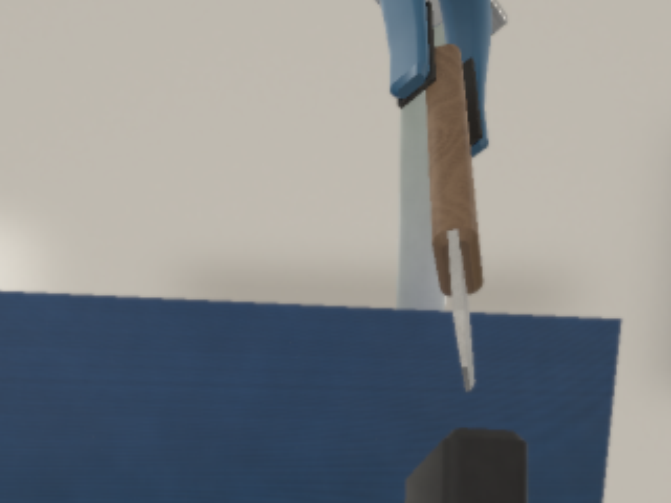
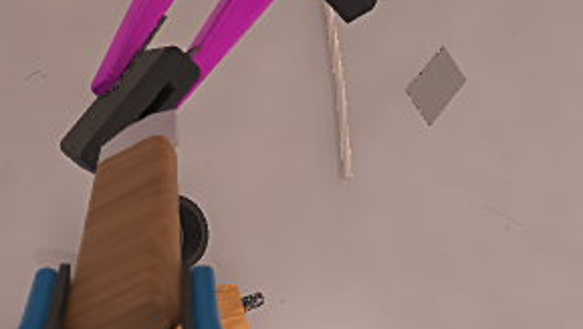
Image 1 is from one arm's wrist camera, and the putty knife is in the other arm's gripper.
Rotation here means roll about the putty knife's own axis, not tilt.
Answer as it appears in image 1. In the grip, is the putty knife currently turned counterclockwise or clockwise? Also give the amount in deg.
clockwise, 28°

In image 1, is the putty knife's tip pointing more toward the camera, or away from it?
toward

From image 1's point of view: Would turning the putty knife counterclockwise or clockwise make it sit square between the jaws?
counterclockwise

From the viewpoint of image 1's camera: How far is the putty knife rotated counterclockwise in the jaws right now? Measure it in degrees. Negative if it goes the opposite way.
-28

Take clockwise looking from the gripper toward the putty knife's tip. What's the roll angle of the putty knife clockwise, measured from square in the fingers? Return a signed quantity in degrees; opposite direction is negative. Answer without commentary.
-28
